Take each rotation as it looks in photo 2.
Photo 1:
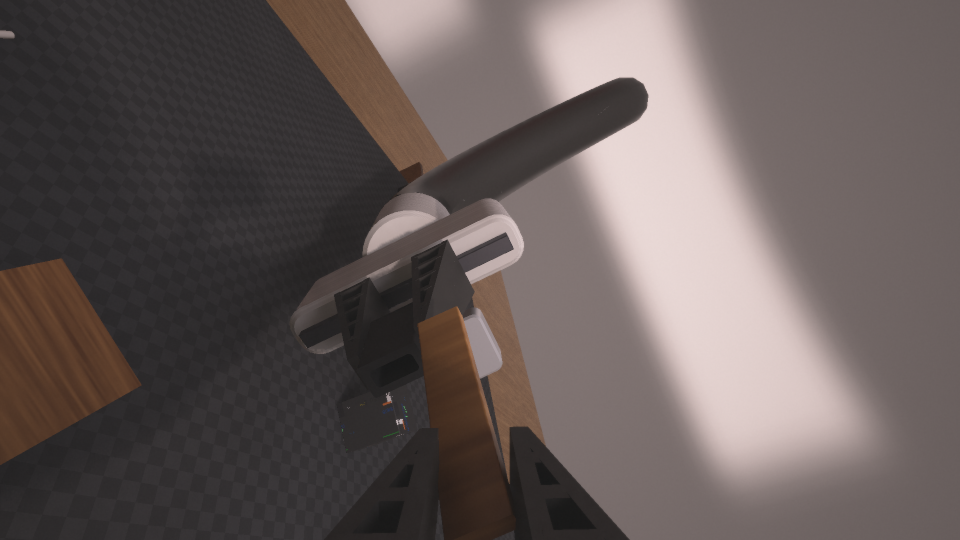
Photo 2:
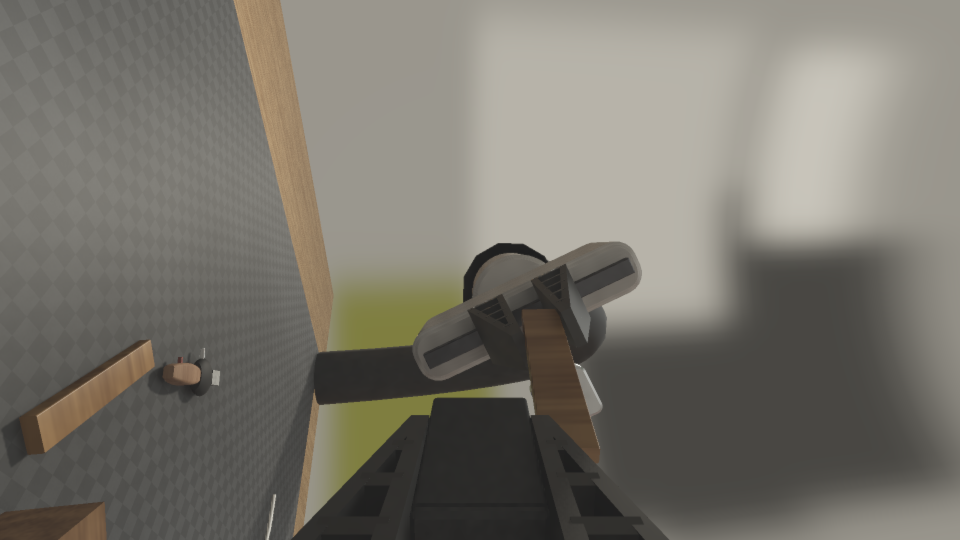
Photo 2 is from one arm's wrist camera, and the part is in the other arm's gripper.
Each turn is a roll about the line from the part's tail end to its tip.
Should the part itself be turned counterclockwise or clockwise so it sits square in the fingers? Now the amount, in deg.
22 deg counterclockwise
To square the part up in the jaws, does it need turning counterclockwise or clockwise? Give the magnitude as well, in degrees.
22 deg counterclockwise
